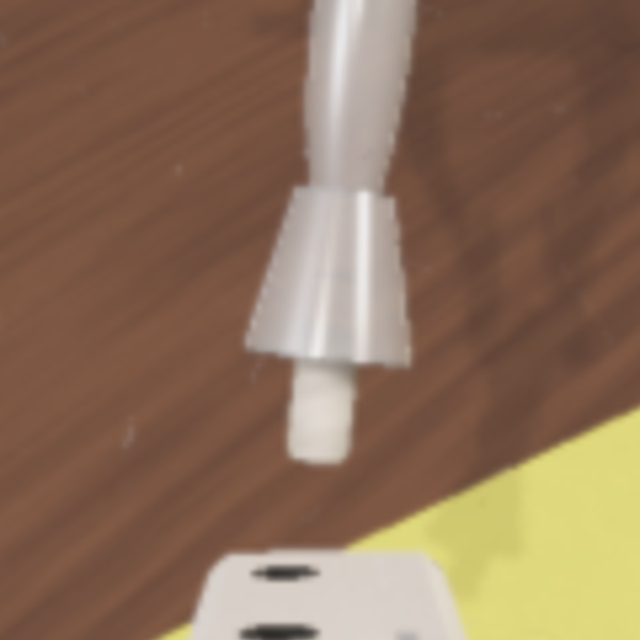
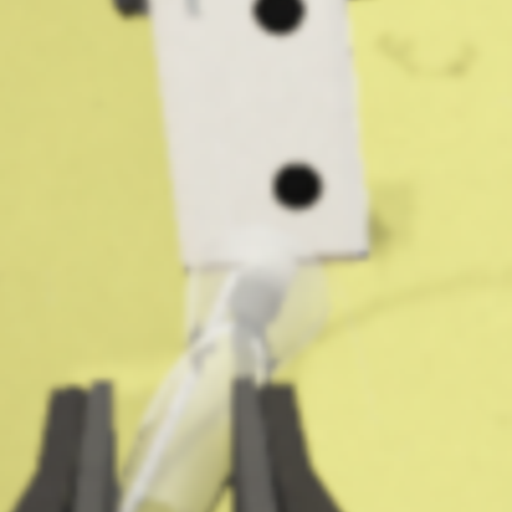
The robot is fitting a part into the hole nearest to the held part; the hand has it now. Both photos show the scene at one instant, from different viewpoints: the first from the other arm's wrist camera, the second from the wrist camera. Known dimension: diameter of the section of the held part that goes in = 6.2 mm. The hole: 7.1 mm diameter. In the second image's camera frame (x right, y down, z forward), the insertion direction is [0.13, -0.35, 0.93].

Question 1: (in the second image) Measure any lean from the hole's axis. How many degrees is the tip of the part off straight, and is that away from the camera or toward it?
4°, toward the camera
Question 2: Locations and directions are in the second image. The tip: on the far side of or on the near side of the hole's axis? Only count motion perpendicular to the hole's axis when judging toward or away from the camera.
Far side
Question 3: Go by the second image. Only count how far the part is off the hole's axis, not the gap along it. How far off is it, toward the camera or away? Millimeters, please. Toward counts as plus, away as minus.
-7 mm
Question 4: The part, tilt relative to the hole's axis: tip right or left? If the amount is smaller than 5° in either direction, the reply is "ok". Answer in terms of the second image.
Right
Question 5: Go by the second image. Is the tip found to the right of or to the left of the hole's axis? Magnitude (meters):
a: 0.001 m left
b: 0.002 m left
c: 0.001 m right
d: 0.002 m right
b
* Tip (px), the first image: x=316, y=458
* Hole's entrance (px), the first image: x=285, y=572
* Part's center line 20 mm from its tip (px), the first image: x=336, y=265
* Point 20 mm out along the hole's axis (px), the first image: x=281, y=373
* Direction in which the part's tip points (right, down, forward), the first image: [-0.10, 0.97, 0.23]
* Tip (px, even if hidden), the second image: x=273, y=262
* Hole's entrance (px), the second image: x=297, y=186
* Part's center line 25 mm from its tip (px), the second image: x=236, y=343
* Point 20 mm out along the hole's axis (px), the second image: x=291, y=232
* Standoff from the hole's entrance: 0.011 m
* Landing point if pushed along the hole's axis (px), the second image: x=277, y=236
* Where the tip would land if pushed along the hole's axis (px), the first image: x=318, y=558
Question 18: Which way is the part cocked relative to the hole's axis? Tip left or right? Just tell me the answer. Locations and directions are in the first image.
Left
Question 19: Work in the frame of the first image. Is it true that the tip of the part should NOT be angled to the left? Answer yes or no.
yes
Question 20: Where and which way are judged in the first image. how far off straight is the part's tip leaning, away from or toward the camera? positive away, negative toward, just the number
-2°
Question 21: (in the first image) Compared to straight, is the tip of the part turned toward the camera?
Yes
